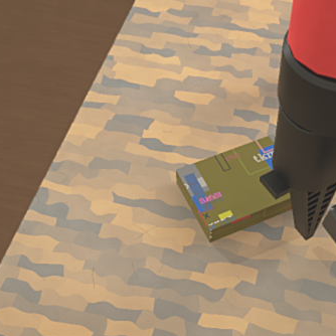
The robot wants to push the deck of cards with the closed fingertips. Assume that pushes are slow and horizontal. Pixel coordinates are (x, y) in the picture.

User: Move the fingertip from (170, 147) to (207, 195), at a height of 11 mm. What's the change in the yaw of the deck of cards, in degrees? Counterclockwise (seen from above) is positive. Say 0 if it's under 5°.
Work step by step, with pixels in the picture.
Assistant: In the picture, it goes mostly down.
The center of mass is at (243, 185).
The push's line passes left of the center of mass.
Pushing down, left of the center of mass, turns it counterclockwise.
Answer: 29
